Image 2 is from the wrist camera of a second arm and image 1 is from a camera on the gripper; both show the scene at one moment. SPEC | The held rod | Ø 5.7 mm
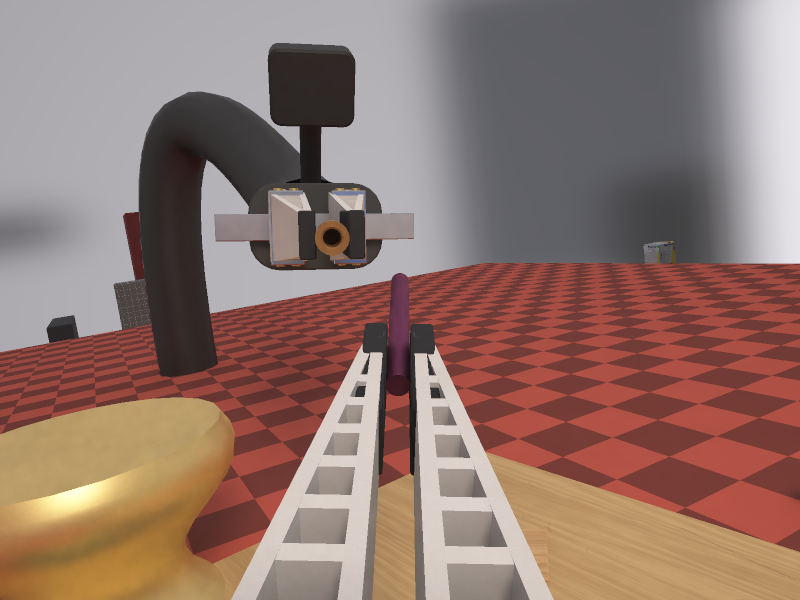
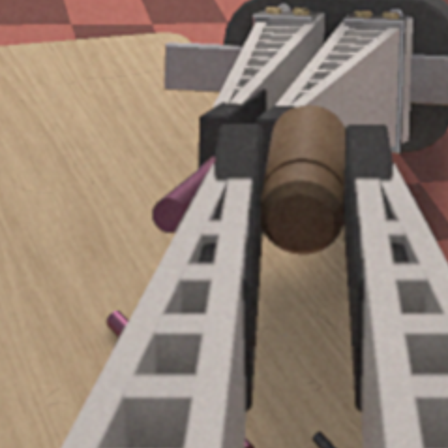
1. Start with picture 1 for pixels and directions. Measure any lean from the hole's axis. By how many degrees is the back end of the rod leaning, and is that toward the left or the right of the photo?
7°, toward the left.

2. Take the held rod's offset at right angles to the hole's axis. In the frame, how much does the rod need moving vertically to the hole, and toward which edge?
14.0 mm, toward the top edge

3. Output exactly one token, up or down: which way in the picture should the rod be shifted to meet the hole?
up

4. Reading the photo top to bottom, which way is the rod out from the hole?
Toward the bottom

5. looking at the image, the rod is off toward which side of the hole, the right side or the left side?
the right side

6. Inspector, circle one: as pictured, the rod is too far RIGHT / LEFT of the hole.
Right

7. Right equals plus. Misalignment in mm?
21.8 mm

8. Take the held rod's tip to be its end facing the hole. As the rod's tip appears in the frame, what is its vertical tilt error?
Tip tilted up

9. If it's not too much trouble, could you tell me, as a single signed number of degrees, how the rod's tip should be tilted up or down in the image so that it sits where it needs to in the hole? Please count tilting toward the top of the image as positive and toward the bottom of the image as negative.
-15°

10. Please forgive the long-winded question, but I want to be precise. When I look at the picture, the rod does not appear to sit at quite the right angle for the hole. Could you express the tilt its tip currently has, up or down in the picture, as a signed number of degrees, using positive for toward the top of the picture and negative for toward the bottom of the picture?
+15°
